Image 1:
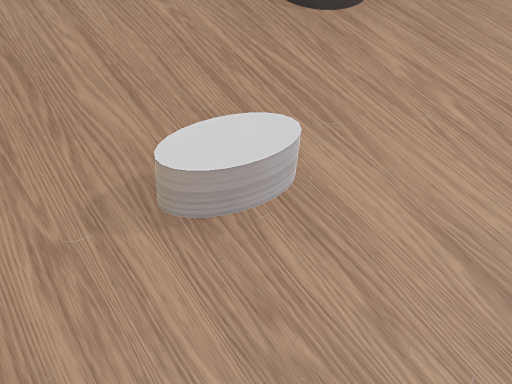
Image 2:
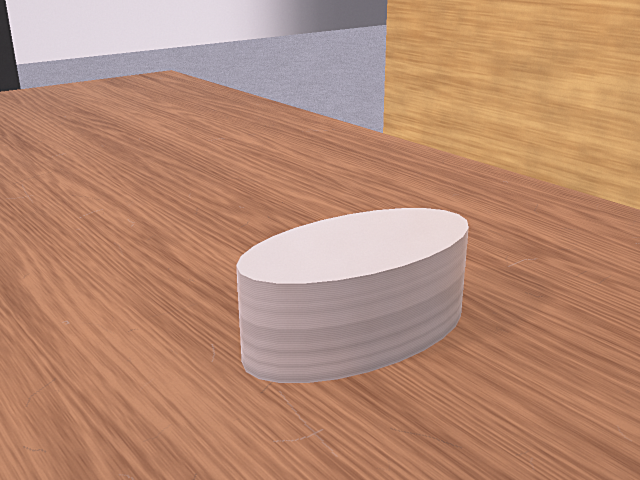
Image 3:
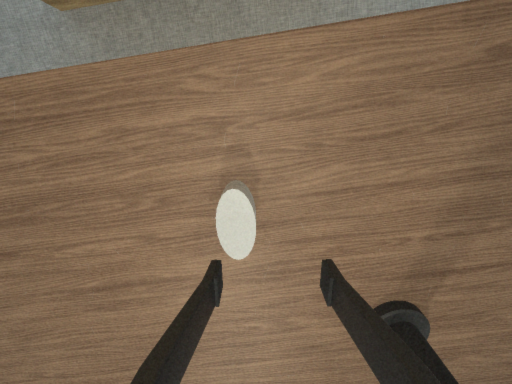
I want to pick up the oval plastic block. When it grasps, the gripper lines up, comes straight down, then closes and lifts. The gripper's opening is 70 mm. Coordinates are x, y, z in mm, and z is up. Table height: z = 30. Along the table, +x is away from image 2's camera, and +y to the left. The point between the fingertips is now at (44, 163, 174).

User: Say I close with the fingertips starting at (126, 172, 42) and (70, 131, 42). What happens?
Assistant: A finger catches its edge, and pushes it aside.
